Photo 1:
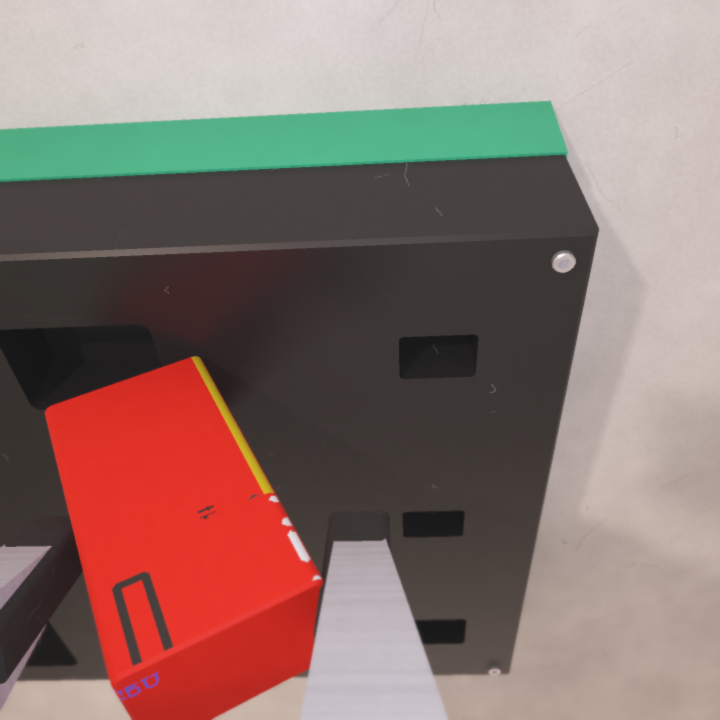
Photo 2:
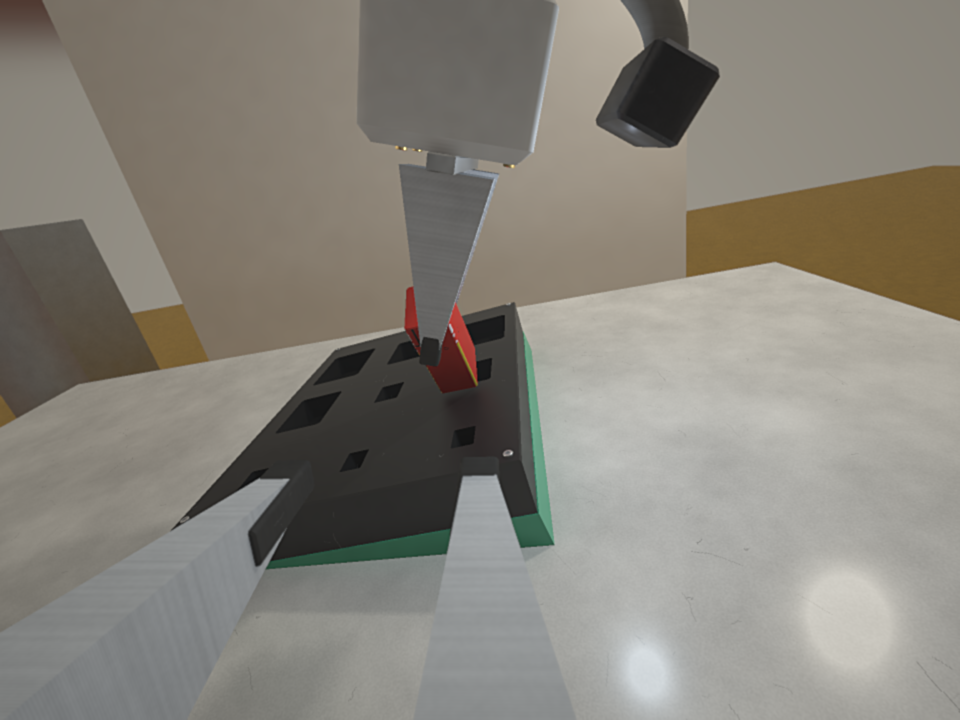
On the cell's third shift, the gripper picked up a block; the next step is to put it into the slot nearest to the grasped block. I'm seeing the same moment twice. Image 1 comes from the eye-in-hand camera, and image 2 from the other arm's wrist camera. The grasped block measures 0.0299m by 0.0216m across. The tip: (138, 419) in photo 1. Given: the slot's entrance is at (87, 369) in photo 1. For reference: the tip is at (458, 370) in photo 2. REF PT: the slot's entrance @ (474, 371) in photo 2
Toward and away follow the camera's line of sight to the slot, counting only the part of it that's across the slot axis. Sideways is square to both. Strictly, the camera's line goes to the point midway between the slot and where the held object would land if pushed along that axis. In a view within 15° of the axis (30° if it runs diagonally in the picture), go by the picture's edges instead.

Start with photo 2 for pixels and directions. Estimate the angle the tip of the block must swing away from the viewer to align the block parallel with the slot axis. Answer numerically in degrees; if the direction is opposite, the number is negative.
-28
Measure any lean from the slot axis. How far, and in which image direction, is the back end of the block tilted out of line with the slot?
4° to the left
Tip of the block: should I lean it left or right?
Left.
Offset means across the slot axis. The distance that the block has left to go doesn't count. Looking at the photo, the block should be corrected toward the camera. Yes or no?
No
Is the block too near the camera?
Yes
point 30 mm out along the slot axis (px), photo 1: (34, 490)
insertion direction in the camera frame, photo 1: [0.01, -0.67, 0.74]
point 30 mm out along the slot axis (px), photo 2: (459, 327)
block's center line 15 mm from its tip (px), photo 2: (451, 354)
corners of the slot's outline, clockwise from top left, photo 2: (459, 365), (492, 357), (490, 378), (454, 387)
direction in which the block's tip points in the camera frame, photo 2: [0.24, 0.59, 0.77]
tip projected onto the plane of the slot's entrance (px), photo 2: (462, 382)
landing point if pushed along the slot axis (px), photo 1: (148, 390)
